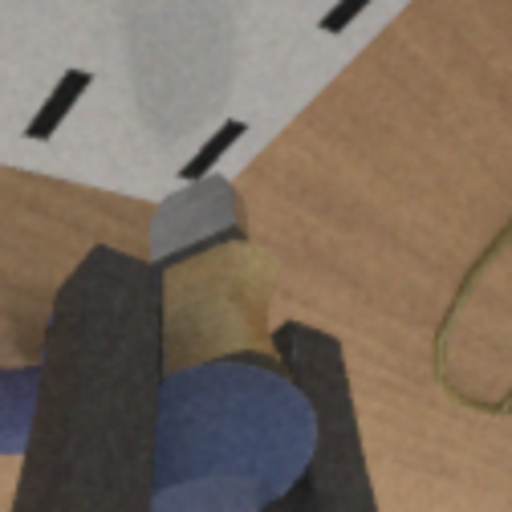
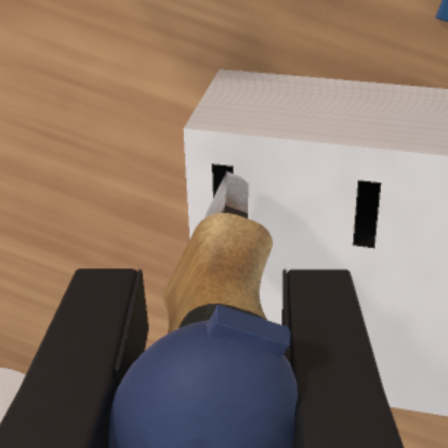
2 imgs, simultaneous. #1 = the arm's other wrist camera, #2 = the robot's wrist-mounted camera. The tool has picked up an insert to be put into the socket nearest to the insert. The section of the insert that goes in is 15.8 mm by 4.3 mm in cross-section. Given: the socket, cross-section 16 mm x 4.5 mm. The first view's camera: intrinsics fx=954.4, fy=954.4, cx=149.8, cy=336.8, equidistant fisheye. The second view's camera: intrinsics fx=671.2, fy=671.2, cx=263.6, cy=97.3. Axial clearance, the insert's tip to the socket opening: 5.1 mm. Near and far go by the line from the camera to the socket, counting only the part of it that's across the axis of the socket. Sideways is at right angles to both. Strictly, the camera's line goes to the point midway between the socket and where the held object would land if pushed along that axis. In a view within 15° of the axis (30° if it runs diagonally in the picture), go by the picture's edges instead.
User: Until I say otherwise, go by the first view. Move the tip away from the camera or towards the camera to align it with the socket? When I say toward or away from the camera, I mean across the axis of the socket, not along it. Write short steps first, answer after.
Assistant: The first view: tip at [195, 189], socket at [212, 151]
The second view: tip at [223, 194], socket at [223, 197]
Let g be the gap along the axis, d the offset away from the first view's camera, and s the offset to the right in the first view
s ≈ -4.1 mm
In the first view it looks 5.5 mm out along the axis: 0.78 g + 0.62 d + 0.01 s = 5.5
In the second view it looks -0.2 mm across the axis (right is positive): -0.89 d - 0.46 s = -0.2
Solving: g = 5.2 mm, d = 2.3 mm
Final answer: Towards
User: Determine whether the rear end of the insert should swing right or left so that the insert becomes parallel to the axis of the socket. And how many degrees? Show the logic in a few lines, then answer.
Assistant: Tip at [195, 189]
50 mm back along its center line: [207, 457]
If it were straight, that would be at [257, 472]
The difference has a component of 43.6 px left
At about 7.29 px/mm, that's 43.6 / 7.29 = 6.0 mm
Its rear end leans asin(6.0 / 50) = 7° that way, so its tip points right
Final answer: Right, 7°
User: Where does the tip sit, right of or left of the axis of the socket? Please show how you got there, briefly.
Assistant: Tip at [195, 189], socket at [212, 151]
Gap along the axis ≈ 5.1 mm
Pushed straight in, it lands at [190, 165]
Its miss has a component of 24.5 px left
Scale that way ≈ 5.98 px/mm
Offset = 24.5 / 5.98 = 4.1 mm
Final answer: Left
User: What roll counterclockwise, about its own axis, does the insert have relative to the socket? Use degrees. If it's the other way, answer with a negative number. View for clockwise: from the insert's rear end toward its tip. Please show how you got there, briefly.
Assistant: Across its tip, its midline runs from [169, 202] to [223, 176]
Matched to the socket, that would run from [178, 208] to [214, 169]
So it's rolled about 24° clockwise
Final answer: -24
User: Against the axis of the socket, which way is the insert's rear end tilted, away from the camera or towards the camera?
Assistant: Towards
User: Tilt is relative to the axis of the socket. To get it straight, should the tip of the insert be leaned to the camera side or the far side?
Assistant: Lean it 9° to the camera side.
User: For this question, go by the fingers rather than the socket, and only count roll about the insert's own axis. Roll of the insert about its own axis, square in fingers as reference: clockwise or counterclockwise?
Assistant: Clockwise
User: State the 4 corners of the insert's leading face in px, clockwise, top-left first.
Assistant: [164, 197], [218, 170], [227, 181], [173, 207]
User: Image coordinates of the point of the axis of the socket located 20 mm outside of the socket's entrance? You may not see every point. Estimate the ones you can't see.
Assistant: [236, 249]
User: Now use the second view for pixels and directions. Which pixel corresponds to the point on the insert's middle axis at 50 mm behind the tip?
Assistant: [202, 432]
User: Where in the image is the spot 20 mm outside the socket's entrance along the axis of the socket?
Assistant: [195, 262]
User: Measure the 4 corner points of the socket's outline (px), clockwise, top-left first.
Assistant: [211, 163], [233, 165], [234, 230], [214, 227]
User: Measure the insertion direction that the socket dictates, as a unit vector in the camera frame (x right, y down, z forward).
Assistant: [0.19, -0.45, 0.87]
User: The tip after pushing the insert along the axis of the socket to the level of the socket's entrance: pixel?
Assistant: [229, 180]
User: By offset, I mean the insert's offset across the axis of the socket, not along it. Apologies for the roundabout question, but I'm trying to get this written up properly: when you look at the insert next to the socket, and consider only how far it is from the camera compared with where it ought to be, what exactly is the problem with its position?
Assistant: It's too close to the camera
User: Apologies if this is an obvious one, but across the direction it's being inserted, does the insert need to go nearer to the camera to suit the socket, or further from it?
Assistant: further
